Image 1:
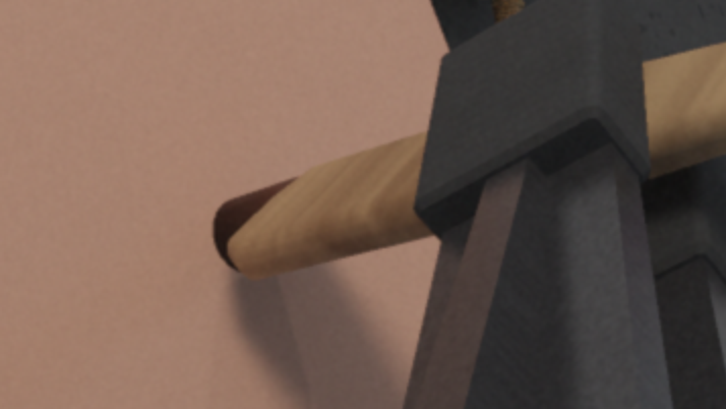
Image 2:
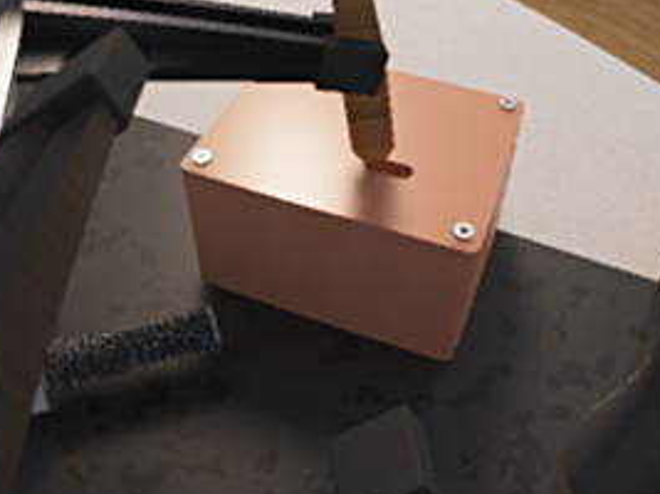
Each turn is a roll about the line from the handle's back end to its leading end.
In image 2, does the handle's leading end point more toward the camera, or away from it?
Away

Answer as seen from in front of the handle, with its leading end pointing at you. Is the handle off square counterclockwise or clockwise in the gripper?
Counterclockwise

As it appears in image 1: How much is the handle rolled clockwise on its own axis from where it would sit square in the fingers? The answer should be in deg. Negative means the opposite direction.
12

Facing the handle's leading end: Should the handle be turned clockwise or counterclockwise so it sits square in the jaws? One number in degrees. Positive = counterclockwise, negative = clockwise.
-12

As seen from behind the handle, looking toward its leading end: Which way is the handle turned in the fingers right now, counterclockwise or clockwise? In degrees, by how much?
Clockwise, 12 degrees
